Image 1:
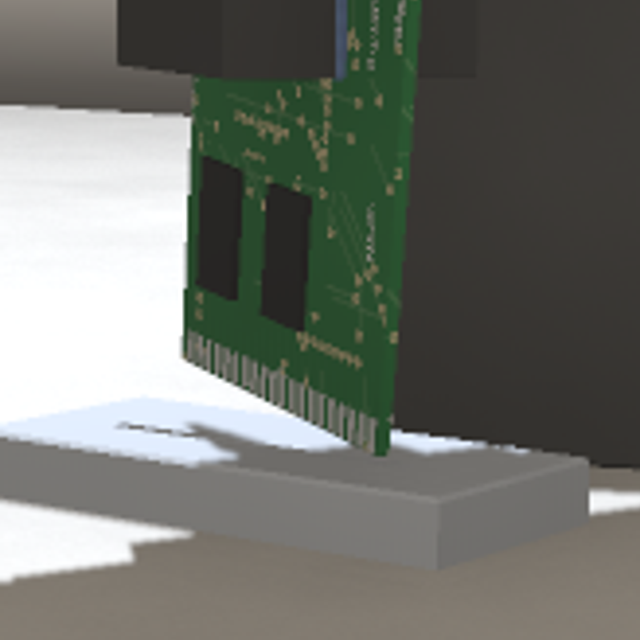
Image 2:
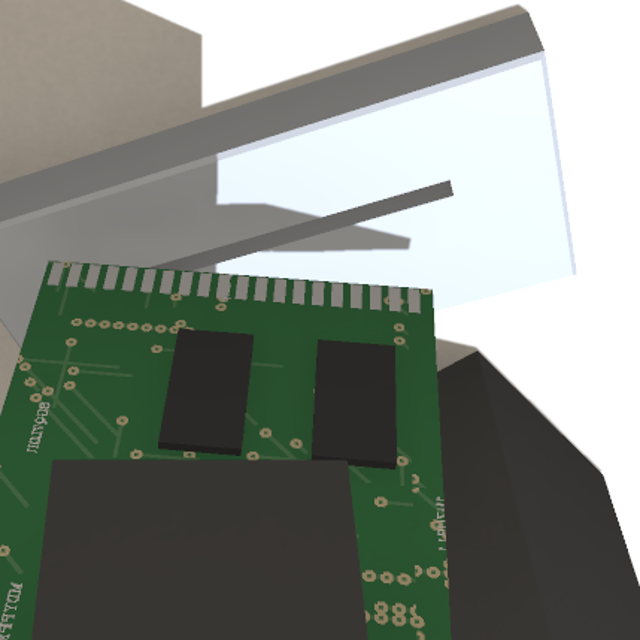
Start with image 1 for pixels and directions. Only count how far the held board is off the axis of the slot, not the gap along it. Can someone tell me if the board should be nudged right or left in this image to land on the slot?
It should be nudged left.

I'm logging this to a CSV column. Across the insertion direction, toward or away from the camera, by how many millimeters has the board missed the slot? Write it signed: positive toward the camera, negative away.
1.9

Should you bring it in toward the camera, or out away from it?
Out away from it

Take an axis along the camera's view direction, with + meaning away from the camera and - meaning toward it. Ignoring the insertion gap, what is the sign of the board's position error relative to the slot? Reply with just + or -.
-

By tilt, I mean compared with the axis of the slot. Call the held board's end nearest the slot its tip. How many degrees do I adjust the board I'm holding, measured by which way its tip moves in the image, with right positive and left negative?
3°

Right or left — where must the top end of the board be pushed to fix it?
It must be pushed to the left.

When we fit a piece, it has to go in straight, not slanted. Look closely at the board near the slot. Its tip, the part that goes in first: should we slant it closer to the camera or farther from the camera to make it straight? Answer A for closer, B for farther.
A

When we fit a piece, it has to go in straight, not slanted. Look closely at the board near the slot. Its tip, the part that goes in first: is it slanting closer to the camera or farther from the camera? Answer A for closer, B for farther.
B
